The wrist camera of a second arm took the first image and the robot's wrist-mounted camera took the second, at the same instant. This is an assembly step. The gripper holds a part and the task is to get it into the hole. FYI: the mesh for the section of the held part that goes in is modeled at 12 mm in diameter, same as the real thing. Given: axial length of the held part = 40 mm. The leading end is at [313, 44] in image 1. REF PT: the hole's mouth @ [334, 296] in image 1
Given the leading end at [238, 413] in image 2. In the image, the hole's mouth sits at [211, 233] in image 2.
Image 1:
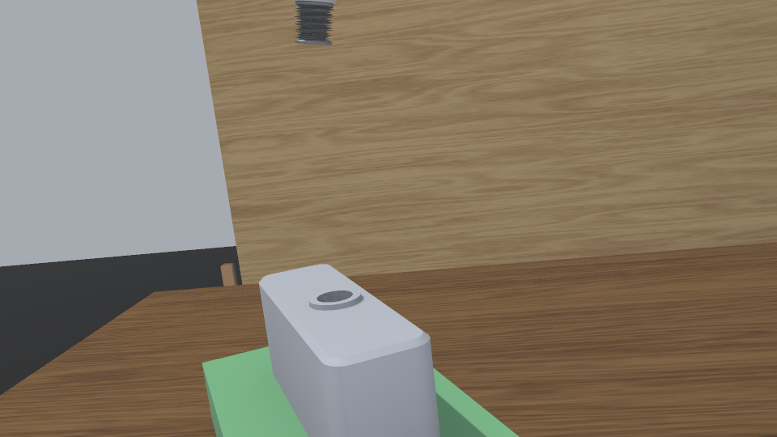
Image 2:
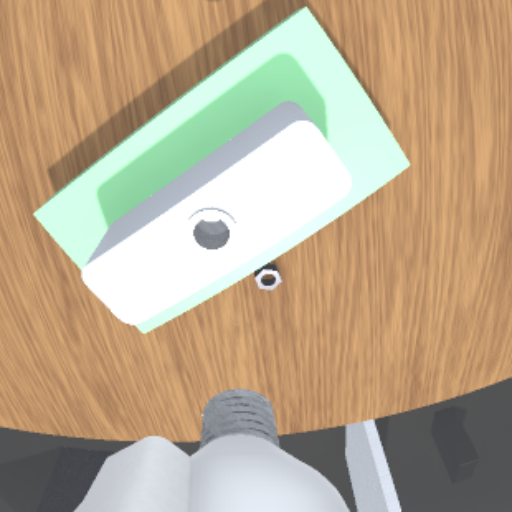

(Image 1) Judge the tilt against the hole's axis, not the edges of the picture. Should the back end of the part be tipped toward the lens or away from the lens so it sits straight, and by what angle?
Away from the lens, 5°
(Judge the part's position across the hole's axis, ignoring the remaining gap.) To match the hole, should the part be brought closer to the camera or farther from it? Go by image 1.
Farther
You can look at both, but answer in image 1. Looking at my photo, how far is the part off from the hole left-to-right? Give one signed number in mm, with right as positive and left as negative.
+3.8 mm
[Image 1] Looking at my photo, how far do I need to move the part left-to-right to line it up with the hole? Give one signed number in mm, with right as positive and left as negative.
-3.8 mm
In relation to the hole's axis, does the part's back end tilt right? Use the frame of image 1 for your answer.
yes
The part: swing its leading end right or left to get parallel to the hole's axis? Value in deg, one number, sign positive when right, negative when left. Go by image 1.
10
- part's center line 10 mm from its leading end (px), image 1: [314, 9]
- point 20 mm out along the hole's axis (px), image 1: [327, 240]
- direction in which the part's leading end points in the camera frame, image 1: [-0.07, 0.97, 0.25]
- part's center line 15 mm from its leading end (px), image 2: [240, 476]
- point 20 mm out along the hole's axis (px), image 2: [207, 263]
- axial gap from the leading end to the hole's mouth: 8.41 cm
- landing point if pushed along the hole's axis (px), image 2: [239, 213]
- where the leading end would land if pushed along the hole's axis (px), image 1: [347, 305]
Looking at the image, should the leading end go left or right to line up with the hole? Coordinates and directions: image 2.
left
